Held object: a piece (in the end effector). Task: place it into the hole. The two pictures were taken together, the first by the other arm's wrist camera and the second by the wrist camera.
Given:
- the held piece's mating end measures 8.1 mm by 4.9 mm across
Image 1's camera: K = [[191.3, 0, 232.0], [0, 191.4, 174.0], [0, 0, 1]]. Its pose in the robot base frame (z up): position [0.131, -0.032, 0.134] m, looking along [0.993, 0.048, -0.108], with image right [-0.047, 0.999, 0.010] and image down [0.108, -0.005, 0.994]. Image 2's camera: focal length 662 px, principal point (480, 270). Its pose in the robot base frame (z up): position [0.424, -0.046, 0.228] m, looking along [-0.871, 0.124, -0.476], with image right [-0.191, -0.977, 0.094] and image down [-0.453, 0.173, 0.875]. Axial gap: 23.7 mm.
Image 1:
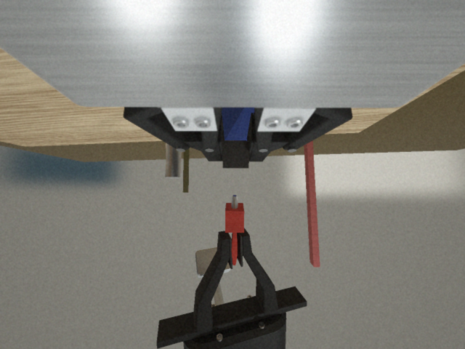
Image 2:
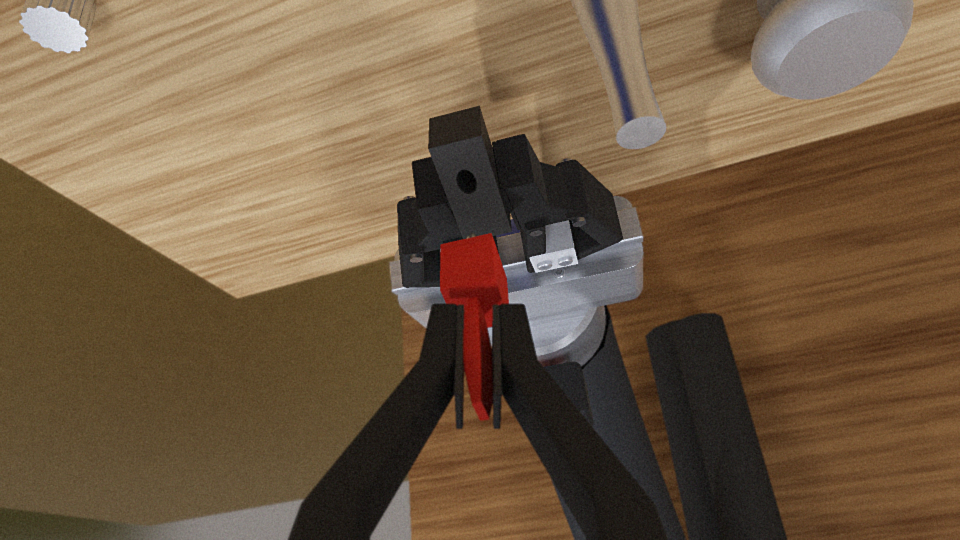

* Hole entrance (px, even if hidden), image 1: (236, 163)
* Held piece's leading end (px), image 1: (234, 195)
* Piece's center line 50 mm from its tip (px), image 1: (234, 257)
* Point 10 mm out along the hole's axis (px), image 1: (236, 176)
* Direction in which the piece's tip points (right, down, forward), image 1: [0.00, -0.98, -0.19]
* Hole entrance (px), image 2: (466, 181)
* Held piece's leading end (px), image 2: (473, 239)
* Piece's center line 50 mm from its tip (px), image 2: (479, 392)
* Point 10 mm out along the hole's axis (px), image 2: (467, 203)
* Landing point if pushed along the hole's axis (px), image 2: (471, 186)
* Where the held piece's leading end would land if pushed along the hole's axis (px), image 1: (234, 163)
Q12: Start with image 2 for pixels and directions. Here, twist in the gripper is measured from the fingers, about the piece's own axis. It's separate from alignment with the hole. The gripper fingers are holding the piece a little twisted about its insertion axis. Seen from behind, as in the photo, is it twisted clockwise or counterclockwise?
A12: Counterclockwise
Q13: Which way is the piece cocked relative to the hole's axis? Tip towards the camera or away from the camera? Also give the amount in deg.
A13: 0°
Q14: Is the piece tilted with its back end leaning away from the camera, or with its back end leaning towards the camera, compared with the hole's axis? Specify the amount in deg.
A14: 0°
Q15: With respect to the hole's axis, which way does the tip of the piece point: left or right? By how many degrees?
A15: 0°
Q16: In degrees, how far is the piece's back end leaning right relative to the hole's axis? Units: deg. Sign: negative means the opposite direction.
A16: 0
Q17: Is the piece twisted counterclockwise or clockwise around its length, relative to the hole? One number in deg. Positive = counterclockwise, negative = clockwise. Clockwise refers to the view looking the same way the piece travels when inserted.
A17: 0
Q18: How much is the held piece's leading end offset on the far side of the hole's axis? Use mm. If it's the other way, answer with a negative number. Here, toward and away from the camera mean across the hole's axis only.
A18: 2
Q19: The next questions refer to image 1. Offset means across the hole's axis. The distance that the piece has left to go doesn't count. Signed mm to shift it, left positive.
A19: -1 mm
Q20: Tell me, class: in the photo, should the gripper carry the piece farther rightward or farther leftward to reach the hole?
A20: It should carry it farther rightward.
